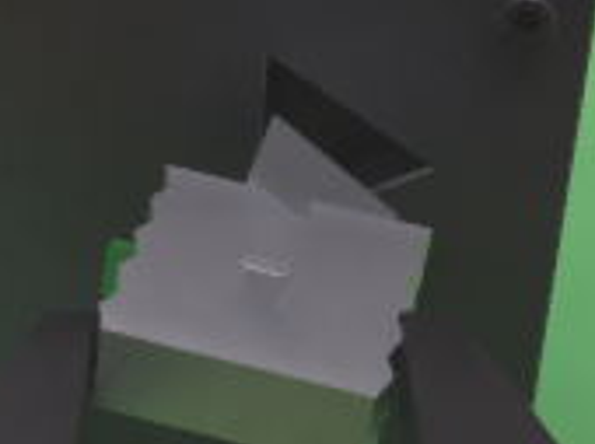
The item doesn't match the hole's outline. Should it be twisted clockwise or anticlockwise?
anticlockwise

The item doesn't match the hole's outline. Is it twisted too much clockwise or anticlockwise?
clockwise

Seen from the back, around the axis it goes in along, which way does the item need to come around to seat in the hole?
Counterclockwise

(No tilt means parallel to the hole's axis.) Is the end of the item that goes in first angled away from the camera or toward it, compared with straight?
toward

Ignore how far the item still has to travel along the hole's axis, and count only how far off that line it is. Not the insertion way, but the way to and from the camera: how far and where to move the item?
1.8 mm closer to the camera

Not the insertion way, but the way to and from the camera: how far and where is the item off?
1.8 mm too far from the camera

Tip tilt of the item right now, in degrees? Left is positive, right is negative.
-4°

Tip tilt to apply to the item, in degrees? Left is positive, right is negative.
+4°

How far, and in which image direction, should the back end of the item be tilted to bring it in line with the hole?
4° to the right
